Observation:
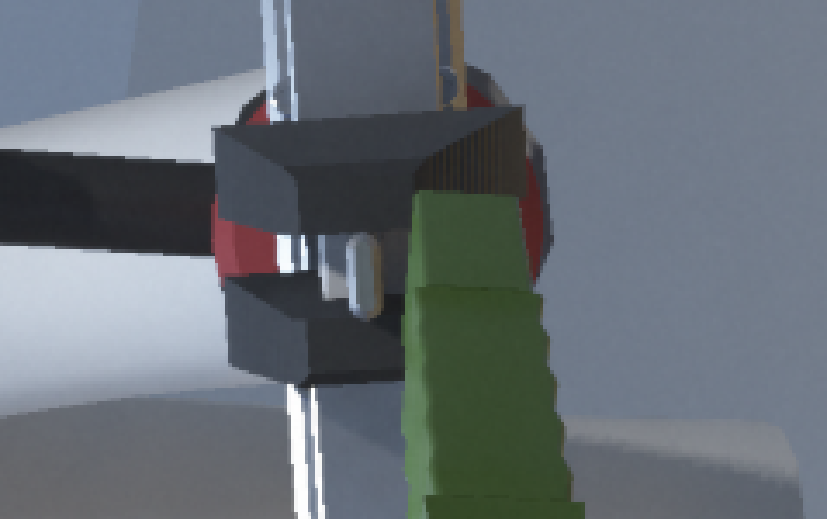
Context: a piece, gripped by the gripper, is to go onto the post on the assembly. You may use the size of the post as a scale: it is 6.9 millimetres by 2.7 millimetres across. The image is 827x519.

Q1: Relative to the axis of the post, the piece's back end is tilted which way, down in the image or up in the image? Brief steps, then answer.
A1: Leading end at (459, 266)
30 mm back along its center line: (480, 436)
If it were straight, that would be at (467, 281)
The difference has a component of 157.6 px down in the image
At about 14.23 px/mm, that's 157.6 / 14.23 = 11.1 mm
Its back end leans asin(11.1 / 30) = 22° that way, so its leading end points up in the image
Final answer: Down

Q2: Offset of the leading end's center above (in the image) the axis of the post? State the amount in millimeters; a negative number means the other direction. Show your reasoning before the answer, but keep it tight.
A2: Leading end at (459, 266), post at (364, 277)
Gap along the axis ≈ 3.6 mm
Pushed straight on, it lands at (459, 264)
Its miss has a component of 12.8 px up in the image
Scale that way ≈ 12.6 px/mm
Offset = 12.8 / 12.6 = 1.0 mm
Final answer: 1.0

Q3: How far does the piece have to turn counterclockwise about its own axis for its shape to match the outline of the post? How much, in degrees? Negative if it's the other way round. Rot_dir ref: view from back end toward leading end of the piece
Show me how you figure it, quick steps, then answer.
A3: Across its leading end, its midline runs from (408, 263) to (511, 269)
Matched to the post, that would run from (408, 269) to (511, 262)
So it's rolled about 8° clockwise
Final answer: 8

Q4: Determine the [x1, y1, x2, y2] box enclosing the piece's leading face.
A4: [401, 188, 519, 341]

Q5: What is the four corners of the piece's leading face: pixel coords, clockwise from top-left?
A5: (414, 188), (519, 194), (503, 341), (401, 335)

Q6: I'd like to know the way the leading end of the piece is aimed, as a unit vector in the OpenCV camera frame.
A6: [-0.02, -0.61, 0.79]

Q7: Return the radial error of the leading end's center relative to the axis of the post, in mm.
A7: 7.8
